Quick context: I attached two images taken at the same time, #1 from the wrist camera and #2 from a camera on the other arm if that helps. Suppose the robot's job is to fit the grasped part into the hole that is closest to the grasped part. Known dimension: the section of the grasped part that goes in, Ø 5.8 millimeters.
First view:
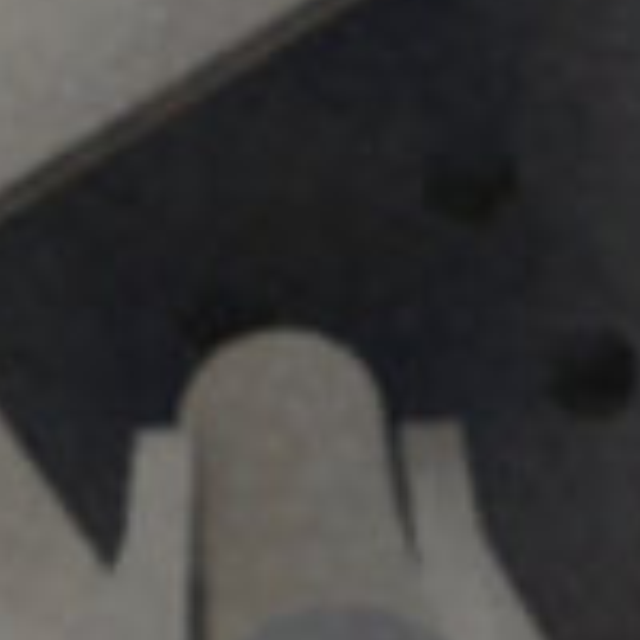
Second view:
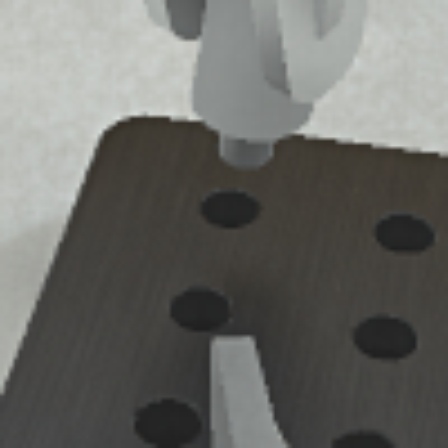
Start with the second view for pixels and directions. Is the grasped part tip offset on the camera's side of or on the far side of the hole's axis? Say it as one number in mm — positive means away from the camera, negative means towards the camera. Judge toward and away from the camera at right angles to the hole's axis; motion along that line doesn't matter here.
-3.1

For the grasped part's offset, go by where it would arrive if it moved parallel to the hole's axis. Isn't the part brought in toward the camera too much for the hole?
Yes

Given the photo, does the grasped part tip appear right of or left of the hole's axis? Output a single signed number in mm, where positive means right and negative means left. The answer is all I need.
1.4

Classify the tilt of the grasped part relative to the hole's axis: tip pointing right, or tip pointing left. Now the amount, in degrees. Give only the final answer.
Left, 4°
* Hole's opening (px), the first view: x=229, y=328
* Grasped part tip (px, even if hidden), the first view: x=275, y=397
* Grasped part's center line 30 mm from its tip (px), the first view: x=306, y=561
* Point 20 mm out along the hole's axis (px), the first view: x=224, y=427
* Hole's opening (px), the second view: x=229, y=207
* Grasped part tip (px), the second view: x=245, y=151
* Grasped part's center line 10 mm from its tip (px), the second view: x=254, y=76
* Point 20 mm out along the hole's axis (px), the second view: x=234, y=60
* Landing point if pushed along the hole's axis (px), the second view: x=242, y=226
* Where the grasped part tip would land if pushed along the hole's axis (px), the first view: x=275, y=347
